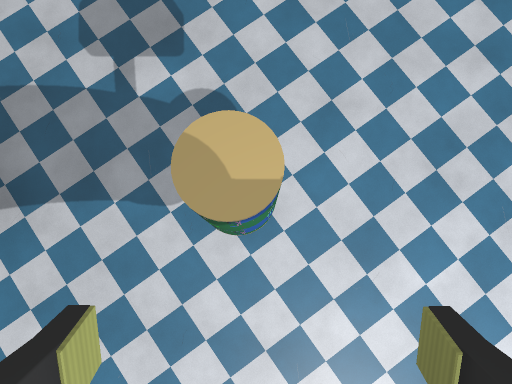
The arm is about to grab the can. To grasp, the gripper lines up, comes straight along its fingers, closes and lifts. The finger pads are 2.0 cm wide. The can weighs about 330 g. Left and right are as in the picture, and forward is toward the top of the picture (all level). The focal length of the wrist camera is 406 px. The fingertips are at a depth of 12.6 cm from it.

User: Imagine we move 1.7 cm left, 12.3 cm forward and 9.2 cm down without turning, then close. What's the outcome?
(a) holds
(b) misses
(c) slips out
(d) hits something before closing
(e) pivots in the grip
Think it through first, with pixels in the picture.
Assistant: Open fingertips: (144, 86) and (313, 86)
Their height above the table: 12.7 cm
Way in: clear.
Between the pads: nothing. They close 0.4 cm to the side of it.
Answer: b

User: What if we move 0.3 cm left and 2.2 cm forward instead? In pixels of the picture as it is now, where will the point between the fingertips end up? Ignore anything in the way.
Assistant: (250, 262)

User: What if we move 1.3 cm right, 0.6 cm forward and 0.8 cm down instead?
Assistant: (298, 310)

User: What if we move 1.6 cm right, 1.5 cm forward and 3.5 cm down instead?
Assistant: (297, 280)

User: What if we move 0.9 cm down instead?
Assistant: (258, 329)
